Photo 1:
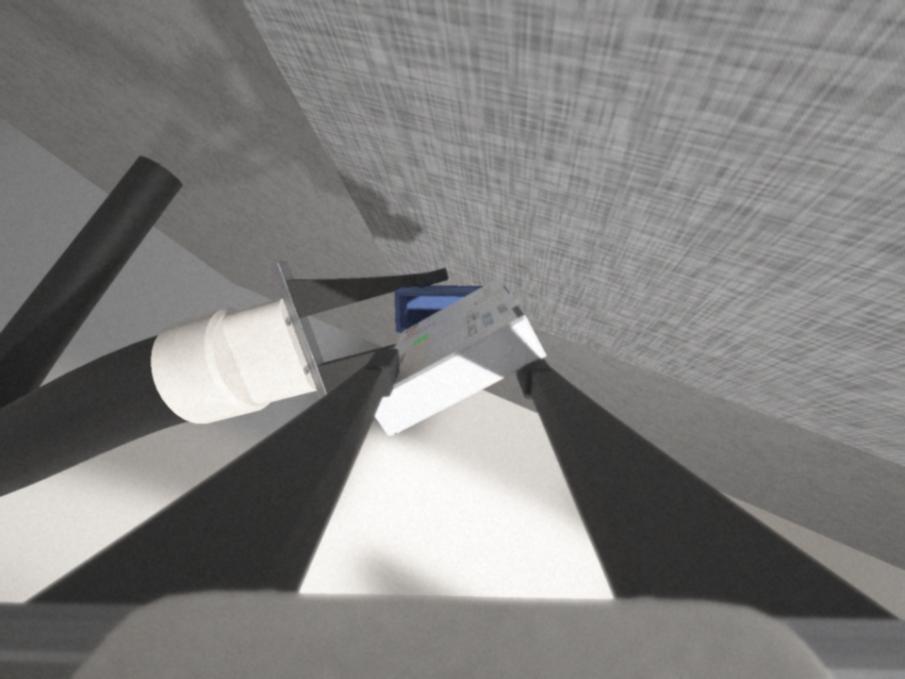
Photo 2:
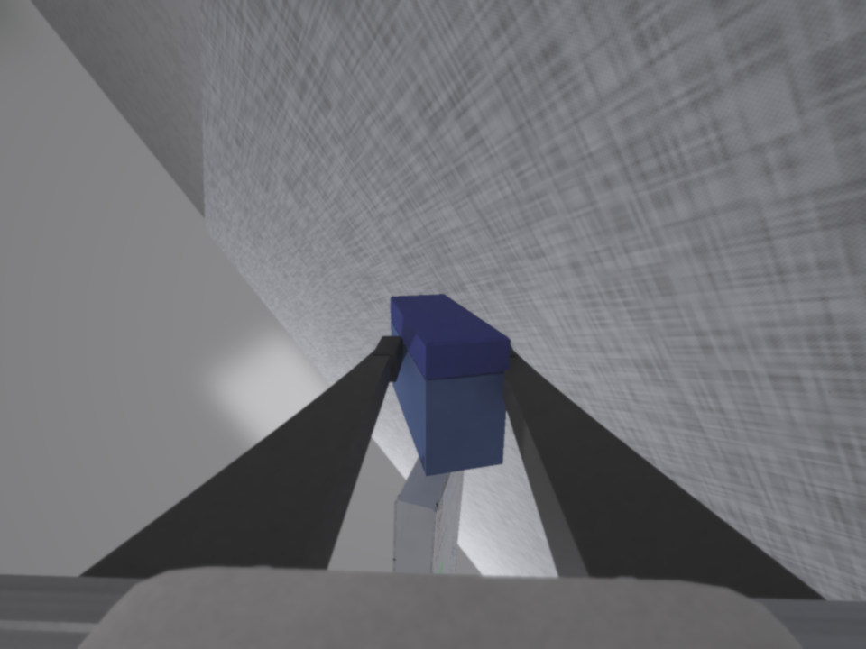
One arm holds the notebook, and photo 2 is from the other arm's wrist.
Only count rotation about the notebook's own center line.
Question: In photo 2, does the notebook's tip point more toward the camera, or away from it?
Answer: toward

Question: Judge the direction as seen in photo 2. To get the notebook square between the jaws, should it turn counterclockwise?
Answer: yes

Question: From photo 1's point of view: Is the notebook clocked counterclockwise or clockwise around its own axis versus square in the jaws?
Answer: counterclockwise

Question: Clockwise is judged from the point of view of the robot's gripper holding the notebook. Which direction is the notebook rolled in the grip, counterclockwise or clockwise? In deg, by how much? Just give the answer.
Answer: counterclockwise, 30 degrees
